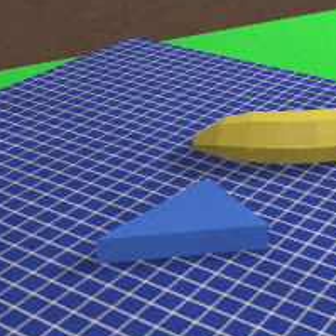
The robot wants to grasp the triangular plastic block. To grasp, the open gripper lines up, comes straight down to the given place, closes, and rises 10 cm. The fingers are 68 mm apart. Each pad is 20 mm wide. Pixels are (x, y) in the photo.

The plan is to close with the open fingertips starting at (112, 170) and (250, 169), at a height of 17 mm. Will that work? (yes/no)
no
